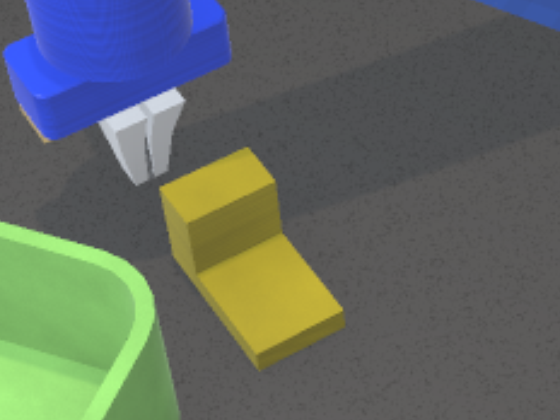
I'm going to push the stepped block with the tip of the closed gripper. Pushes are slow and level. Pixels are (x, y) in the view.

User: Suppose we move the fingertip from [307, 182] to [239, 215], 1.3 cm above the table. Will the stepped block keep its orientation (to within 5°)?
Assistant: No
